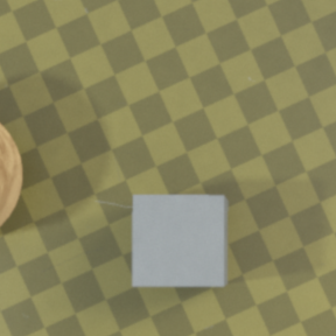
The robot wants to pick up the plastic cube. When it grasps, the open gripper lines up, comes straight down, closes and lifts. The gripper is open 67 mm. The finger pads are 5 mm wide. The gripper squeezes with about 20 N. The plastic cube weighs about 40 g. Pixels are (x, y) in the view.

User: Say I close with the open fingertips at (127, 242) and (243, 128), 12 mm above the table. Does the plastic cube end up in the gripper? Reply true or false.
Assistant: false
